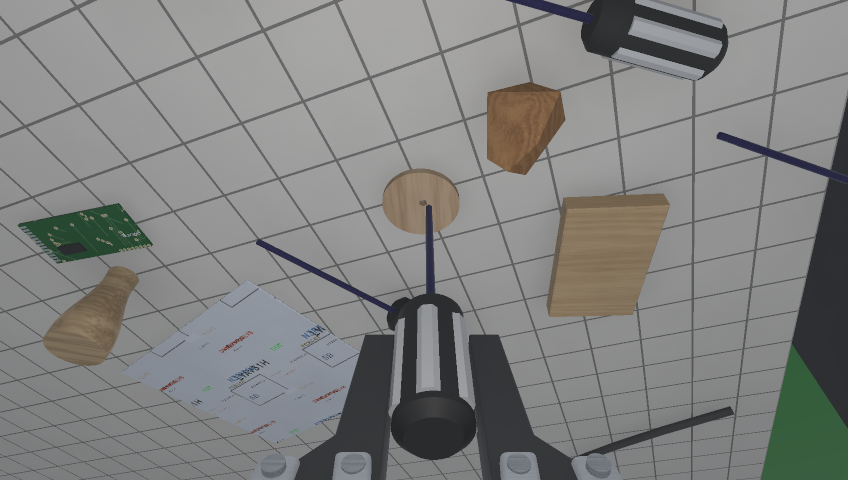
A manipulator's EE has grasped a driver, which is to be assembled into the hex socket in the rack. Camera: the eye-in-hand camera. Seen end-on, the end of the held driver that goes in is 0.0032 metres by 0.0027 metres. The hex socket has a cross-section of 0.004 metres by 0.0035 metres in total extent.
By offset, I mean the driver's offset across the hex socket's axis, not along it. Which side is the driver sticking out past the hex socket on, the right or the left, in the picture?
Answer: right
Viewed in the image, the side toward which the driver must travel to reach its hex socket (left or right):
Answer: Left
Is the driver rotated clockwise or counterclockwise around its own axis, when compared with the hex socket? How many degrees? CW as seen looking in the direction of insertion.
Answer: Hard to tell from this view: somewhere between 30° clockwise and 14° counterclockwise. A closer look or another angle would help.
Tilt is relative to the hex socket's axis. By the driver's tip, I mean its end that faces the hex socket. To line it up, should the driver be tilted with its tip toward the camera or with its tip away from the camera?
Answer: Tilt it 14° with its tip toward the camera.
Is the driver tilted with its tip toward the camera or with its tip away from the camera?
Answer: It's tilted 14° with its tip away from the camera.
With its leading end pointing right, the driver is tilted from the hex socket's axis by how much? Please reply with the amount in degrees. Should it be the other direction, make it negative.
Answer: -1
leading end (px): (428, 207)
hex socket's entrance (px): (423, 202)
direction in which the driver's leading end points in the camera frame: [0.00, -0.47, 0.88]
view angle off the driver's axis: 24°
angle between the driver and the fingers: 6°
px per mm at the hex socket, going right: 2.1
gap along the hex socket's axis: 4 mm
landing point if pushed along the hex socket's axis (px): (428, 202)
